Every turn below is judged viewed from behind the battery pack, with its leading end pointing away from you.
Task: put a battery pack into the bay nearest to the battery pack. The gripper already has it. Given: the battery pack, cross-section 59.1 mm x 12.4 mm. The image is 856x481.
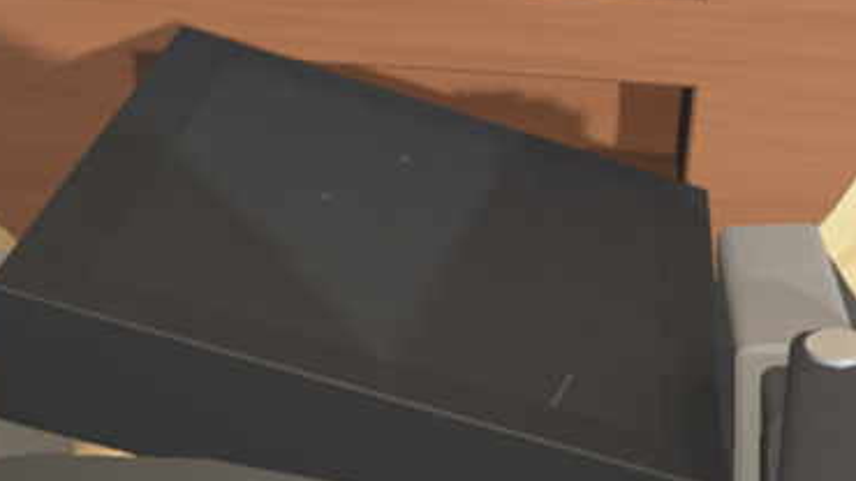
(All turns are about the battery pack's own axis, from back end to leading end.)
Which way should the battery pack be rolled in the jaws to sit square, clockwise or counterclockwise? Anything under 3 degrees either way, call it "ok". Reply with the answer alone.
Counterclockwise
